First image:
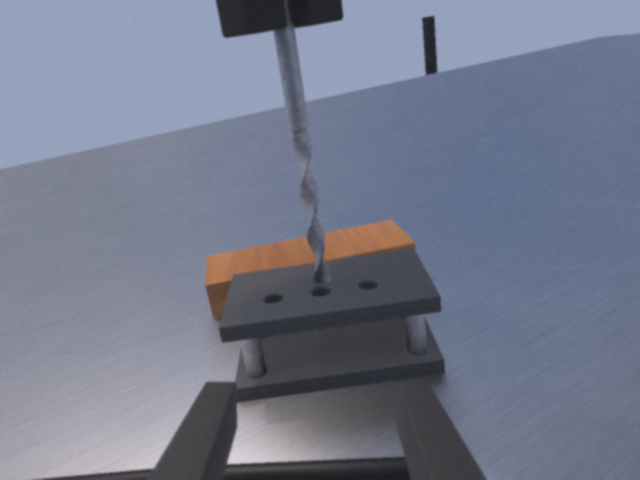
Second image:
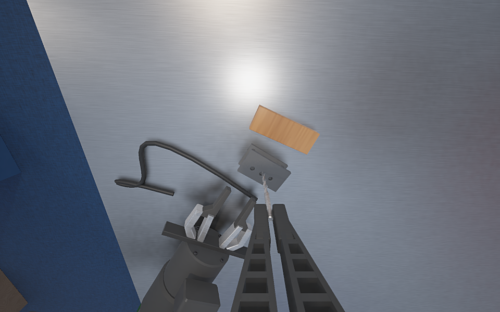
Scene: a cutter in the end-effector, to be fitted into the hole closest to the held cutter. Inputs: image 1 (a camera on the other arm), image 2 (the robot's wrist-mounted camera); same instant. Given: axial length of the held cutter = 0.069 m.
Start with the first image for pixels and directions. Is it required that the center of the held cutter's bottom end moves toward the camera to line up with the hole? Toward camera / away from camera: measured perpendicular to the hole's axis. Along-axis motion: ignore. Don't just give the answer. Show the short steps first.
The first image: leading end at (322, 281), hole at (321, 291)
The second image: leading end at (263, 173), hole at (261, 173)
Let g be the gap along the axis, d the offset away from the first image's camera, and s the offset to the right in the first image
s ≈ 0.8 mm
In the first image it looks 2.3 mm out along the axis: 0.89 g + 0.45 d = 2.3
In the second image it looks -0.8 mm out along the axis: 0.49 g - 0.68 d + 0.54 s = -0.8
Solving: g = 1.2 mm, d = 2.7 mm
=> Yes
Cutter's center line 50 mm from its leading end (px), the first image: (291, 77)
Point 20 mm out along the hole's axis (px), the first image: (309, 216)
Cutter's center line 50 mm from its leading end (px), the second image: (267, 202)
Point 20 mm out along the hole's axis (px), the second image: (262, 183)
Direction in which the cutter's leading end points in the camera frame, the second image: [0.00, -0.40, 0.92]
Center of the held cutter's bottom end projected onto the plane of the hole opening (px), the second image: (263, 172)
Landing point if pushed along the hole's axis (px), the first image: (323, 285)
